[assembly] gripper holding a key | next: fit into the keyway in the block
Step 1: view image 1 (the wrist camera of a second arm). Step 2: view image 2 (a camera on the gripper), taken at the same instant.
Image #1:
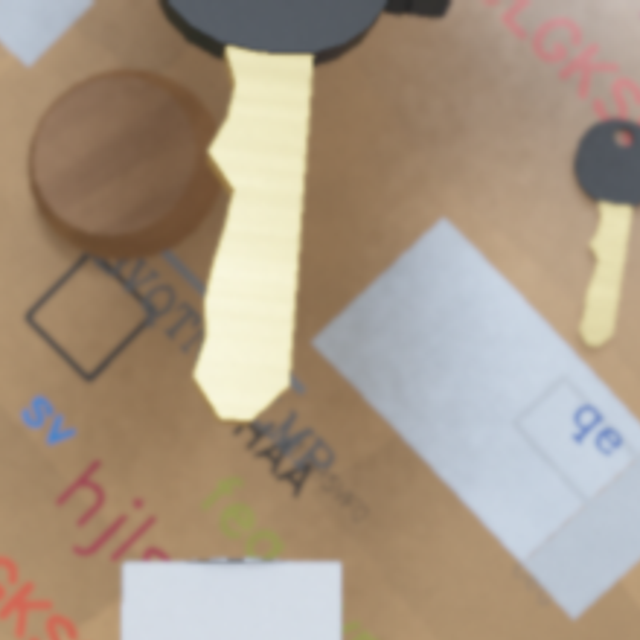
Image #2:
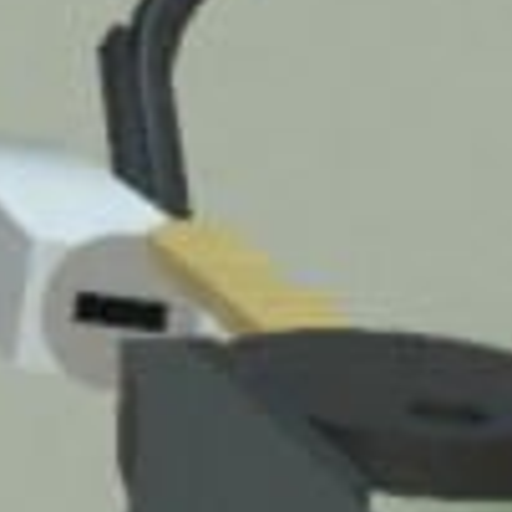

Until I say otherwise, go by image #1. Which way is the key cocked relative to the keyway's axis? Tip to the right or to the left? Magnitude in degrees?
Left, 4°

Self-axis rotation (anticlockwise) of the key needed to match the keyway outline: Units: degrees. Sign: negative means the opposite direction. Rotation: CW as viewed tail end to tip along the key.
-8

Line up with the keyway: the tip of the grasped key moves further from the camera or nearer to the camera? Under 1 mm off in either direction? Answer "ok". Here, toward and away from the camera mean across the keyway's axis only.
Further

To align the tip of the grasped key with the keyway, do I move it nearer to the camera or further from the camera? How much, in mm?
Further, 9 mm

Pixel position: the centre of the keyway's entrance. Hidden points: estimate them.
(236, 573)

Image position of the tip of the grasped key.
(234, 421)

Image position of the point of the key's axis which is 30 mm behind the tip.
(263, 68)

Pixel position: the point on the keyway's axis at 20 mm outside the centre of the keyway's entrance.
(237, 337)

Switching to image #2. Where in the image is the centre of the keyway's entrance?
(120, 312)

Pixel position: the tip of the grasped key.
(182, 234)

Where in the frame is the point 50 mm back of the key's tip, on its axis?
(479, 468)

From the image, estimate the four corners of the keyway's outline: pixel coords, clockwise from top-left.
(76, 289), (169, 302), (164, 334), (71, 322)

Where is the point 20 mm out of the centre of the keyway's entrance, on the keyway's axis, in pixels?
(213, 398)

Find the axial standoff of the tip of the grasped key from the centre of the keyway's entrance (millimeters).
10 mm

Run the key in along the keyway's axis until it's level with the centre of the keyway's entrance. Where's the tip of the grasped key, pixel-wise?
(136, 201)

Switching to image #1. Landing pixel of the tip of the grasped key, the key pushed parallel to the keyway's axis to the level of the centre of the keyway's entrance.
(233, 553)

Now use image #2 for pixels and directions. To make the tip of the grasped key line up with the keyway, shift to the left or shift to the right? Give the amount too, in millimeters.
Left, 1 mm
